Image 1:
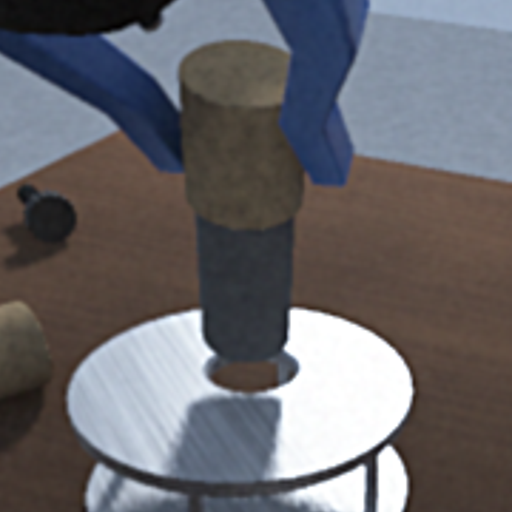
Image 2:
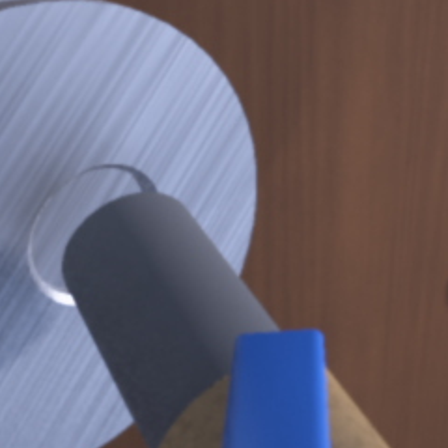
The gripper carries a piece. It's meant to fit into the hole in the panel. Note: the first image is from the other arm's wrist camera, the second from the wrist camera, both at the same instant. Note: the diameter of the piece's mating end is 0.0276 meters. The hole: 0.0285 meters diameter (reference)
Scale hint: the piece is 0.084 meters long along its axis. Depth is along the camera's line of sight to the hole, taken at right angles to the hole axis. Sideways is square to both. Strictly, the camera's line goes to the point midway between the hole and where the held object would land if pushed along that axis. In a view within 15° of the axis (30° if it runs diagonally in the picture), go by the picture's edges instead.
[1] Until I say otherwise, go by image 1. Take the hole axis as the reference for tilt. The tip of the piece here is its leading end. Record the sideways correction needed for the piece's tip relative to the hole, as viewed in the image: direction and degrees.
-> Right, 2°
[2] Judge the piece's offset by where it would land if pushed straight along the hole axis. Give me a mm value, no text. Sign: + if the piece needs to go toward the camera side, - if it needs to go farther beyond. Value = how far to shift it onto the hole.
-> 1.0
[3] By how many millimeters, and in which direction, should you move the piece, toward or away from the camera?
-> 1.0 mm toward the camera
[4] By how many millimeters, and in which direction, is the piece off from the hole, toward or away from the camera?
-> 1.0 mm away from the camera
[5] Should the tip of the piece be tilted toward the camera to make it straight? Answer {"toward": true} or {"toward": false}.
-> {"toward": true}
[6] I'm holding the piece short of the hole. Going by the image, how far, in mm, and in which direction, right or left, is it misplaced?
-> 1.2 mm, left
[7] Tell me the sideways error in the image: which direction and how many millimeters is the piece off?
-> Left, 1.2 mm
